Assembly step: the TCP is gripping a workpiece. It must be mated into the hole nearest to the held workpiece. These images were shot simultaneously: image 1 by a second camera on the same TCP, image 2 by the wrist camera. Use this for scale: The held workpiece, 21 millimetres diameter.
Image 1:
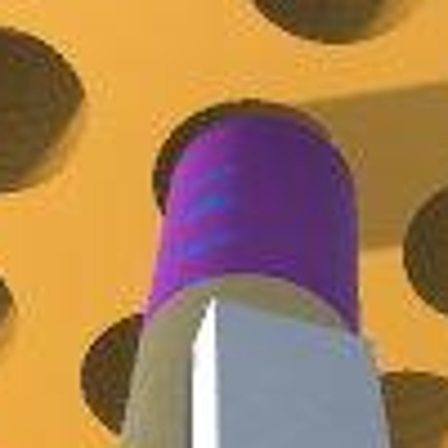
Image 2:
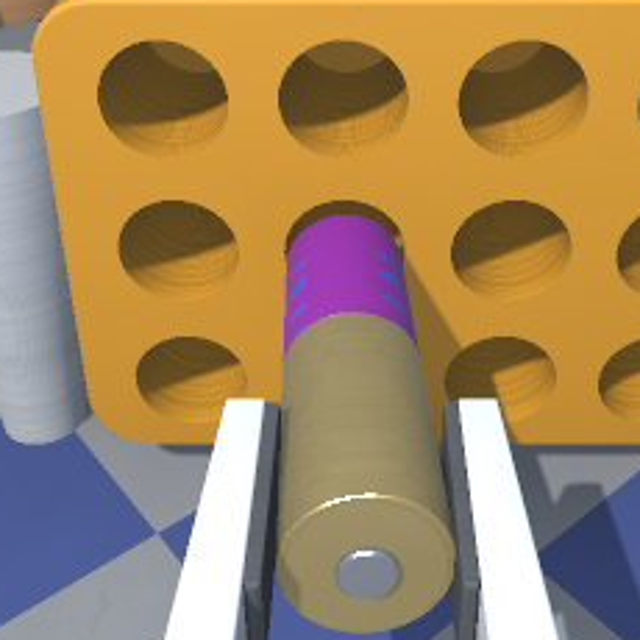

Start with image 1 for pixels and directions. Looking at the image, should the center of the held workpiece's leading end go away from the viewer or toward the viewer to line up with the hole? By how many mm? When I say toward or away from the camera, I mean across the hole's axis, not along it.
1 mm toward
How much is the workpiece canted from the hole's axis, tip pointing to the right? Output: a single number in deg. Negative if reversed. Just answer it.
4
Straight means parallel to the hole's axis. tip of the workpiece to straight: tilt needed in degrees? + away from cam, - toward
-5°
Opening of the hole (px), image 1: (249, 182)
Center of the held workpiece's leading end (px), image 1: (263, 197)
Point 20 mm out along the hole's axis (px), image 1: (252, 292)
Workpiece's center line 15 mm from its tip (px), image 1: (257, 270)
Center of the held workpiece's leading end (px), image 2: (344, 266)
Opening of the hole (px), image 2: (344, 251)
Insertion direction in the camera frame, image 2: [0.00, -0.46, 0.89]
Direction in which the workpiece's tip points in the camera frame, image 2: [-0.05, -0.38, 0.92]
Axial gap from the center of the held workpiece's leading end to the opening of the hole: 2 mm
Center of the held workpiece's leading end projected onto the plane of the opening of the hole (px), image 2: (344, 259)
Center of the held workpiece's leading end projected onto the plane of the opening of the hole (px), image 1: (262, 186)
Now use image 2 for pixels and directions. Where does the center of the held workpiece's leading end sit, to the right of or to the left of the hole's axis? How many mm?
0 mm
